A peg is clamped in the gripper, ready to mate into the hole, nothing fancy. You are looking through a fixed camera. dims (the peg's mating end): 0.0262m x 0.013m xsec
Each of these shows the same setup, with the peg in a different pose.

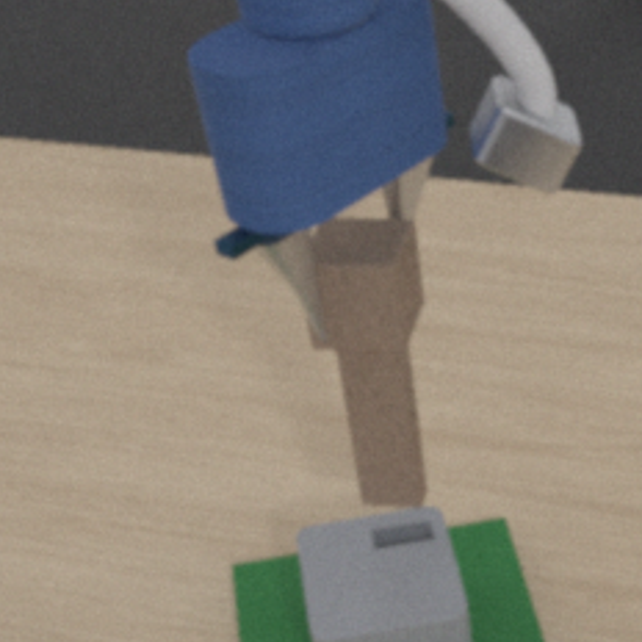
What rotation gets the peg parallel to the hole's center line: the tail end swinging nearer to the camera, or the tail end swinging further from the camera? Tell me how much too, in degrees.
0°
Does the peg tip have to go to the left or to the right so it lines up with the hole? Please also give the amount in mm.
0.8 mm right
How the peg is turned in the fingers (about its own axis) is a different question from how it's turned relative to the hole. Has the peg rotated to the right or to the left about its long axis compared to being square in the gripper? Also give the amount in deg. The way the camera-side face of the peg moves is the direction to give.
30° right
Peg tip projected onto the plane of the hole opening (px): [400, 532]

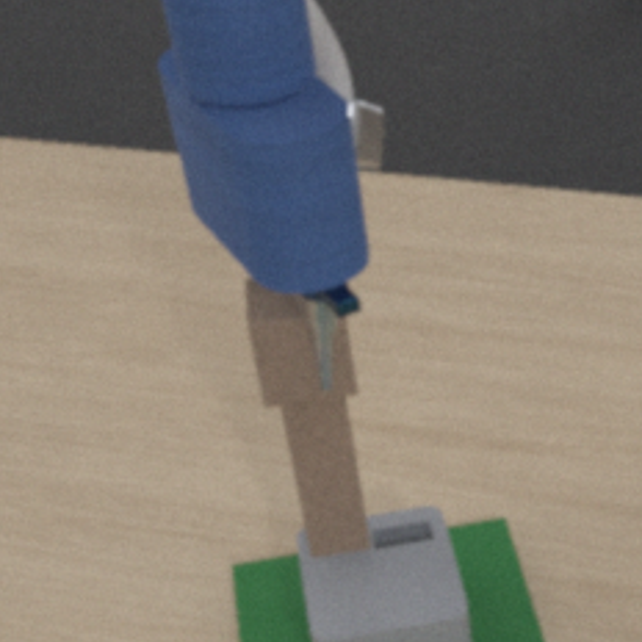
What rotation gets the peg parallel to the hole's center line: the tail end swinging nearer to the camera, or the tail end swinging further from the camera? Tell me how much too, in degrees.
2° nearer
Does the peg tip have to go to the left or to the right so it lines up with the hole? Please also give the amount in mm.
27.7 mm right
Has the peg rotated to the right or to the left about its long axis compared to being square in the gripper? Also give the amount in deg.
21° left
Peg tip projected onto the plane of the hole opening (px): [340, 546]

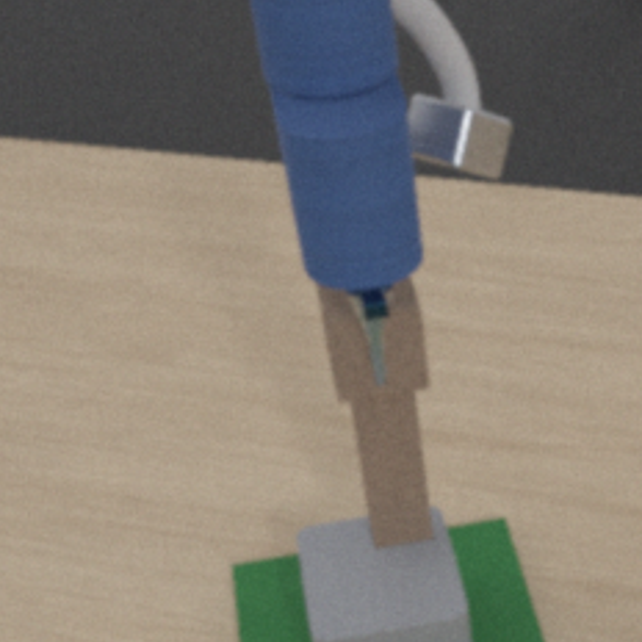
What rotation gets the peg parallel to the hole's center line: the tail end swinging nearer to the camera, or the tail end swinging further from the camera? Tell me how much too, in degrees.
0°
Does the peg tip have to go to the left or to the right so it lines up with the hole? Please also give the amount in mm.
0.0 mm
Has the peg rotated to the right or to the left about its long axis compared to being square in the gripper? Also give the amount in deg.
0°
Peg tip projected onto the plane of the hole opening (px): [402, 534]
